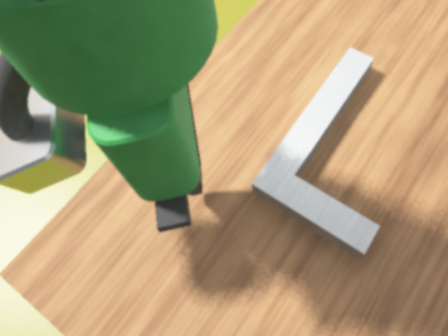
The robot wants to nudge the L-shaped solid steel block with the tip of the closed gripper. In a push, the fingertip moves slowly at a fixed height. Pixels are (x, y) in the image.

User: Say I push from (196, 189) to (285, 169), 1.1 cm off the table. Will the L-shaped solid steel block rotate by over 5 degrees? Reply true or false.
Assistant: true
